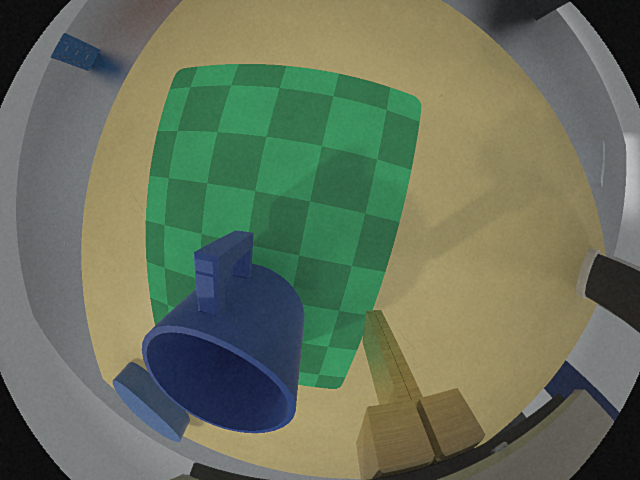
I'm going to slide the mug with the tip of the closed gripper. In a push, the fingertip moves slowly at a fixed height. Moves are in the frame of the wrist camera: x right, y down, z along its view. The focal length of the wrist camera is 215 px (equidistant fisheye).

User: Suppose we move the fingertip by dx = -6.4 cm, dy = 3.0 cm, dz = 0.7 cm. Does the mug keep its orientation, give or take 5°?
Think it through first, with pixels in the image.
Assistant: The push goes from (371, 325) to (261, 364).
In the image, it goes mostly left.
The center of mass is at (237, 332). Projected to the push's height, it's at (229, 346).
The push's line passes below the center of mass.
Pushing left, below the center of mass, turns it clockwise.
Answer: No

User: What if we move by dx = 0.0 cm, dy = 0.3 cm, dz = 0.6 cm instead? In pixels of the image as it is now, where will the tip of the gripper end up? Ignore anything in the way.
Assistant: (368, 326)

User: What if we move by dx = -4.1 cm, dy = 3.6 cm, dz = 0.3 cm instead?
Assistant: (298, 377)

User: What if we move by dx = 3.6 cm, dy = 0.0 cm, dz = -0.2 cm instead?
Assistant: (432, 320)
